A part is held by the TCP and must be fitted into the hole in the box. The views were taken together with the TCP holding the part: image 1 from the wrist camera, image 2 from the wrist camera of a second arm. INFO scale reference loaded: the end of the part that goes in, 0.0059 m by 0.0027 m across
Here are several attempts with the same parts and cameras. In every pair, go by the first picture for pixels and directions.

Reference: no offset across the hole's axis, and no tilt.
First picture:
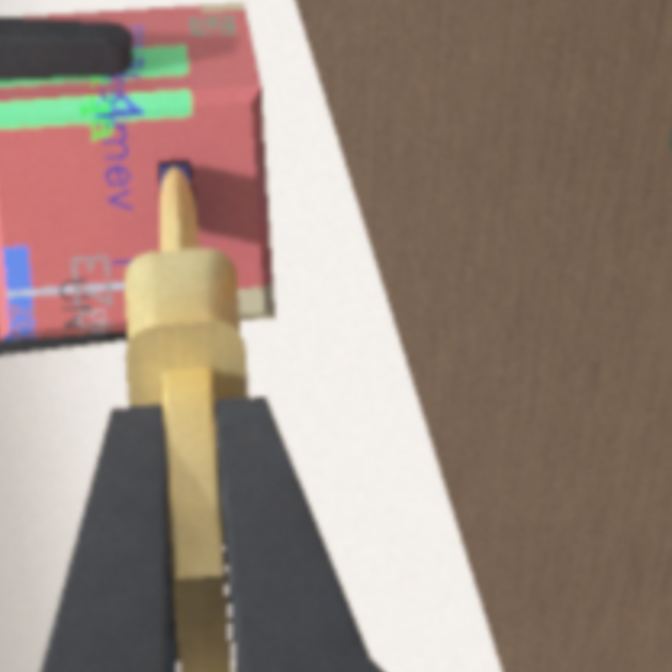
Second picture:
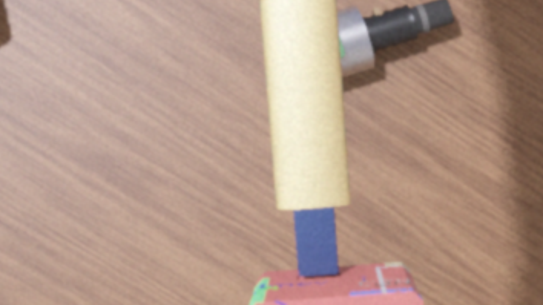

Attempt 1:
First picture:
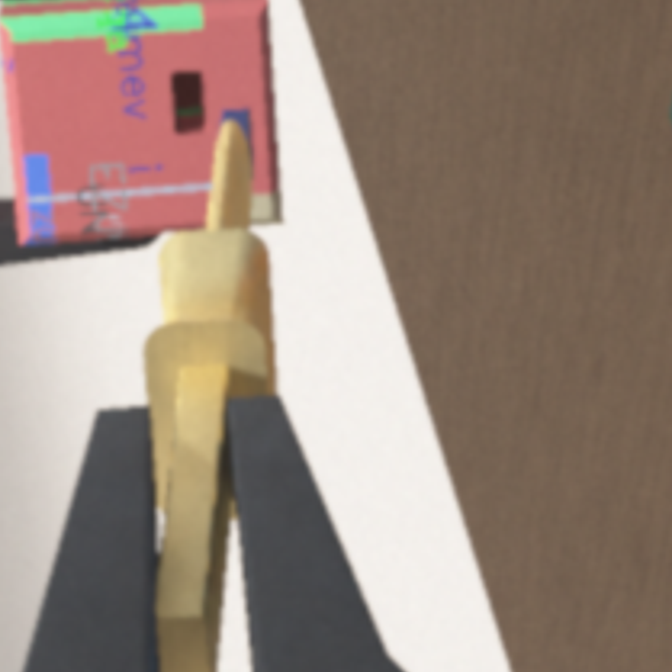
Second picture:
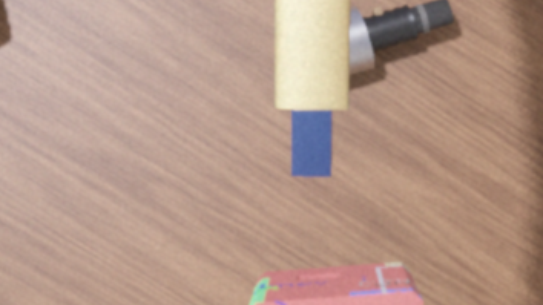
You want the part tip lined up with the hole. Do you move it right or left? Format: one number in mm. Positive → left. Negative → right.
4.3
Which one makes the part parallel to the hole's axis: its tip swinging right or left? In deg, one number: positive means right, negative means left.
-4.5
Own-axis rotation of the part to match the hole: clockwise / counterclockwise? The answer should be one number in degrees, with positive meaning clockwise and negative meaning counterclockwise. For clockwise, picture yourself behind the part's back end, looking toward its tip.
-0.3
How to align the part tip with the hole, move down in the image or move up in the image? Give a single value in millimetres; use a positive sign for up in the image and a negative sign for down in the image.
-0.3
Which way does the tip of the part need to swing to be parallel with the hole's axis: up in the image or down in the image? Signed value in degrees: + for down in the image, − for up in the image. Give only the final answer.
5.0
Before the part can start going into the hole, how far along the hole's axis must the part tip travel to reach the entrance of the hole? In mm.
14.3 mm

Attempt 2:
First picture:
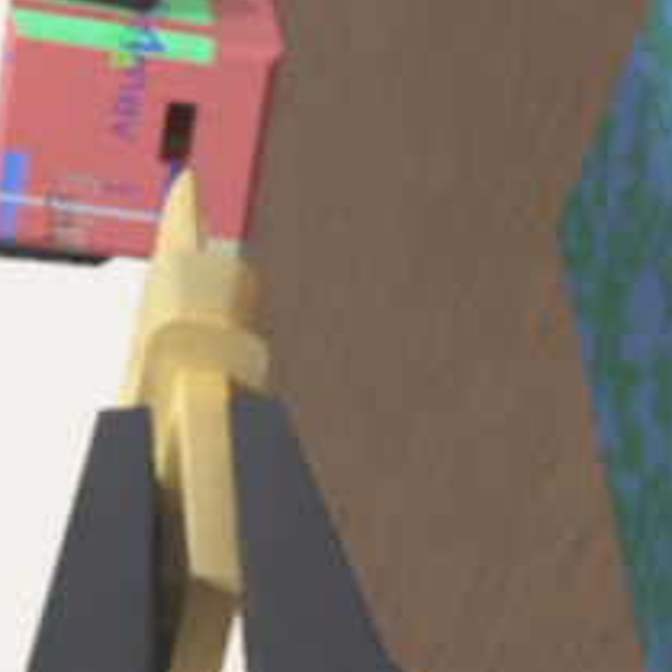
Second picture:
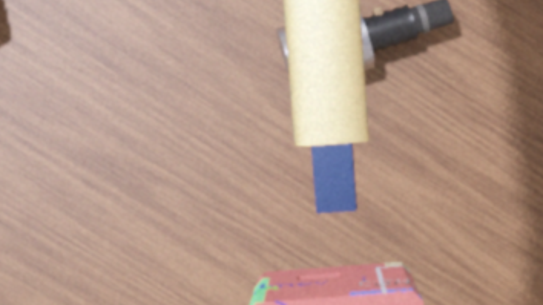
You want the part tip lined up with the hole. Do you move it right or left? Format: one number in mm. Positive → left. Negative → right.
-0.5
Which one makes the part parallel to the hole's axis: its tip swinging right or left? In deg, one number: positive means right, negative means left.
0.0
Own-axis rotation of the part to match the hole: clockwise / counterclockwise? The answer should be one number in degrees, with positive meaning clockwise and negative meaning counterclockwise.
-2.8
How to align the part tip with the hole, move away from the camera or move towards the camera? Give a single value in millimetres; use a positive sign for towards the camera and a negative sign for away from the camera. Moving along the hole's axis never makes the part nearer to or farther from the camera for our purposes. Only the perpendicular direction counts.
3.2
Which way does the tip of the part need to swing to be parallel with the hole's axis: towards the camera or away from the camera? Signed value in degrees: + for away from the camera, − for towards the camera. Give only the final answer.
0.0
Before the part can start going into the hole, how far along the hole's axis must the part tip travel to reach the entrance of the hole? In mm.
9.3 mm

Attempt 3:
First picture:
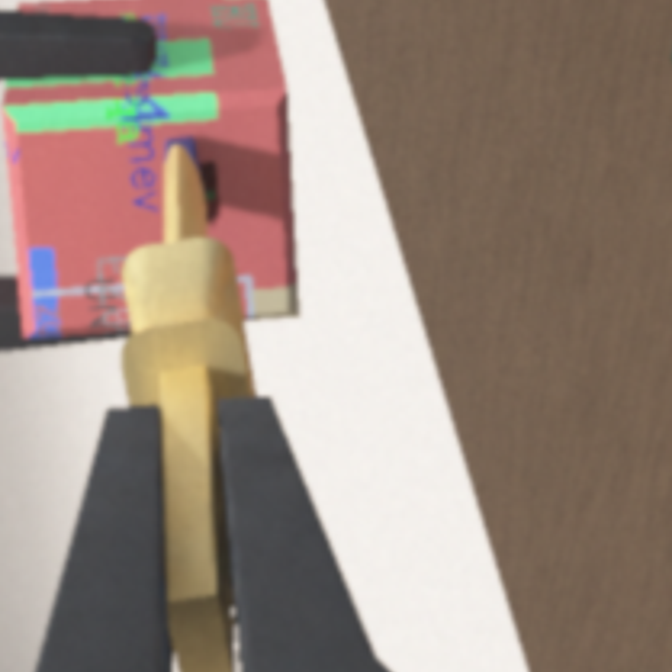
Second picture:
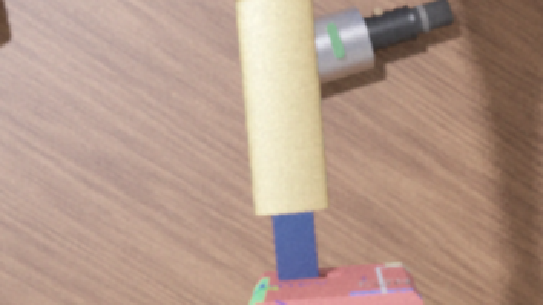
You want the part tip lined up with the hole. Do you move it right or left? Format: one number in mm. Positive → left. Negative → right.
-1.4
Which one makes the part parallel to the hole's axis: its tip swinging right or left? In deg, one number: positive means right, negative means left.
-0.7
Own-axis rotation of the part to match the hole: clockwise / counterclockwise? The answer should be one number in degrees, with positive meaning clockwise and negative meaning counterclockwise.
5.6
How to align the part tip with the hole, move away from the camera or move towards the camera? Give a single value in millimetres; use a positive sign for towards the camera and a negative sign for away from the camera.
-3.0
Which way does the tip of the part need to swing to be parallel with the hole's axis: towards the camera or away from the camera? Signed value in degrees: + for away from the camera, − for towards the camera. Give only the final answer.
-0.4
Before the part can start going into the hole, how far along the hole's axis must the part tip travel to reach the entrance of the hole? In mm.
0.2 mm

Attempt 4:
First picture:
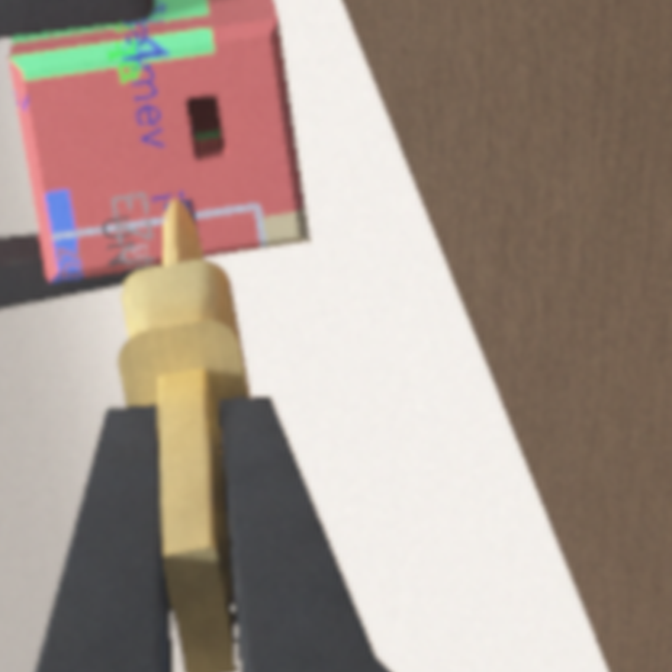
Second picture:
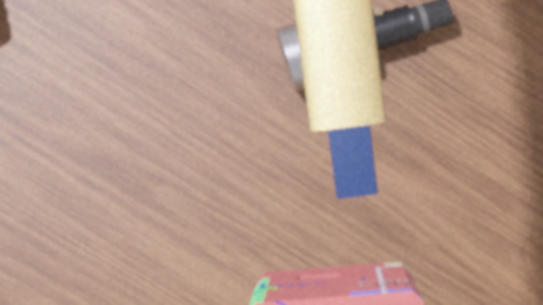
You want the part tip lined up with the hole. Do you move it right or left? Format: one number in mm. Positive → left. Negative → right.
-2.9
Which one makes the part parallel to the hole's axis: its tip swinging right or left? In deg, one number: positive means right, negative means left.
-0.3
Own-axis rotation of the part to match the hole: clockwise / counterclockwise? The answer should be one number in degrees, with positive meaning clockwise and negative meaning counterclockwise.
1.3
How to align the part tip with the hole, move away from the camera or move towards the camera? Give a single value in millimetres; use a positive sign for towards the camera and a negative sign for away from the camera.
6.5
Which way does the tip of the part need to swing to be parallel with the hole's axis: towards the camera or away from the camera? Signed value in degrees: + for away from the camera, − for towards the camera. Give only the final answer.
-3.3
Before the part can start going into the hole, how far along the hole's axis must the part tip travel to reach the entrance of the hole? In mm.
11.7 mm

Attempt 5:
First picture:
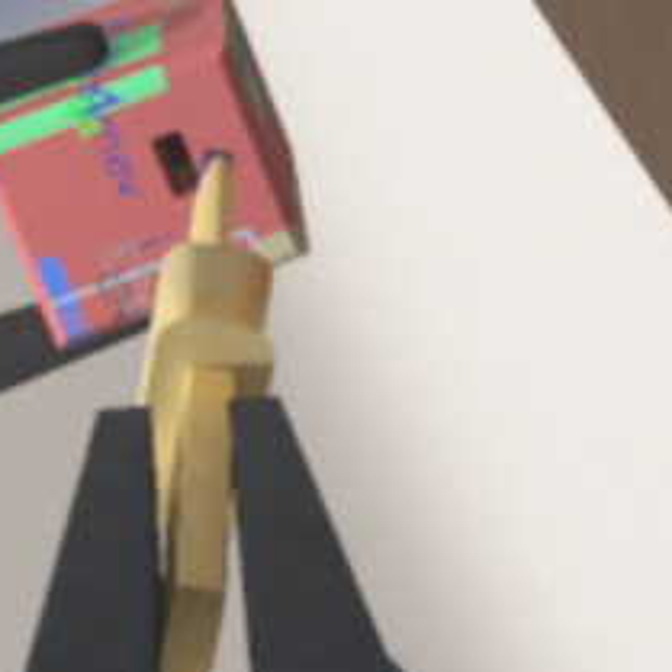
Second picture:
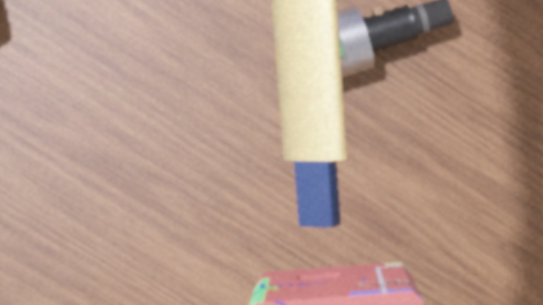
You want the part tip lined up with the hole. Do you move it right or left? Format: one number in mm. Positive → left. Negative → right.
3.4
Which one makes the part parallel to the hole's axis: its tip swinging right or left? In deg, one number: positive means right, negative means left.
-1.8
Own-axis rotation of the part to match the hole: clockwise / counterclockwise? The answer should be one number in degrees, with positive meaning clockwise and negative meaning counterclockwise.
-31.2
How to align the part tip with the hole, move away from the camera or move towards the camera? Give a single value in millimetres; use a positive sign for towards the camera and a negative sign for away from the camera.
-0.6
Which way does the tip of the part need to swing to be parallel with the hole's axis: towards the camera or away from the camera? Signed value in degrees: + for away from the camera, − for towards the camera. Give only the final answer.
0.8
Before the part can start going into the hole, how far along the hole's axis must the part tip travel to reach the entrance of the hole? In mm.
6.9 mm
